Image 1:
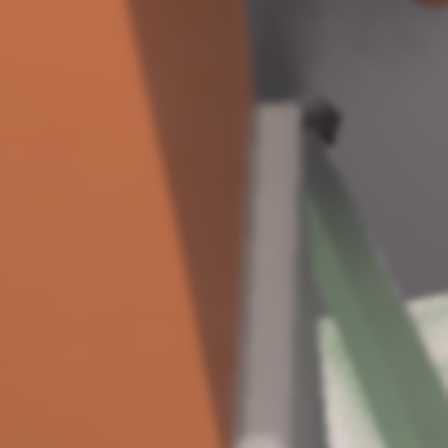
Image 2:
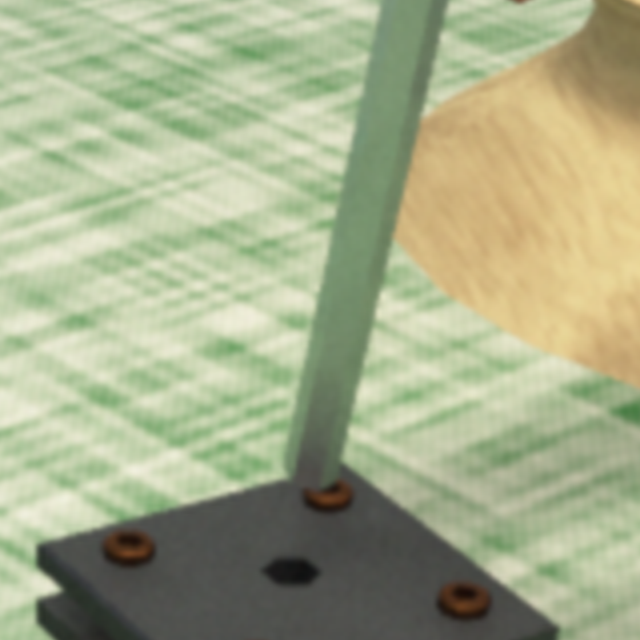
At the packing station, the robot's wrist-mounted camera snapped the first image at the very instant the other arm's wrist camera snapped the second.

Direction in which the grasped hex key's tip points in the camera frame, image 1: [-0.21, -0.52, 0.83]
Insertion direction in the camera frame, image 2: [-0.03, 0.77, 0.63]
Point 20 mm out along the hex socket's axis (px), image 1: [294, 240]
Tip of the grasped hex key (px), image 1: [298, 154]
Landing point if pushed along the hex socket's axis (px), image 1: [304, 110]
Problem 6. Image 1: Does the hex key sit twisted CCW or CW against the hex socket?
It sits twisted 12° CW.
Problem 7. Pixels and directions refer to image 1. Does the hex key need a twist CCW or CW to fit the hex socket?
It needs a 12° twist CCW.
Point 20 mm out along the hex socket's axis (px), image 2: [307, 341]
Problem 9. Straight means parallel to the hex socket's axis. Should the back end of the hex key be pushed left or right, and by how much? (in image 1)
Left, 11°
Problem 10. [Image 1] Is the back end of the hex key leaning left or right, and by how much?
Right, 11°
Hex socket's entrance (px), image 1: [309, 123]
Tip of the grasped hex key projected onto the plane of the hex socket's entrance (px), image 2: [302, 568]
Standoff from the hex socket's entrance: 8 mm
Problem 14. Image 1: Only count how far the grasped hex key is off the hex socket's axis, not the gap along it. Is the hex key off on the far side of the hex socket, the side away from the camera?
No
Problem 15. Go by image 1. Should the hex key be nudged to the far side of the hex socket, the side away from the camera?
Yes
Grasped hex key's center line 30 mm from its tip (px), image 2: [383, 140]
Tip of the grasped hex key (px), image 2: [308, 475]
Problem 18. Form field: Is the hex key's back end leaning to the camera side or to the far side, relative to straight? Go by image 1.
The back end leans 4° to the camera side.
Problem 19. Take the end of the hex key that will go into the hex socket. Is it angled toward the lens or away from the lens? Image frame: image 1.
Away from the lens
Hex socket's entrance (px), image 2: [291, 571]
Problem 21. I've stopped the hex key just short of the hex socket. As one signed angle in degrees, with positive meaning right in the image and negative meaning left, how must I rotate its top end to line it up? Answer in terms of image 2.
-7°
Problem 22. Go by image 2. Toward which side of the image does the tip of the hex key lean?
Left
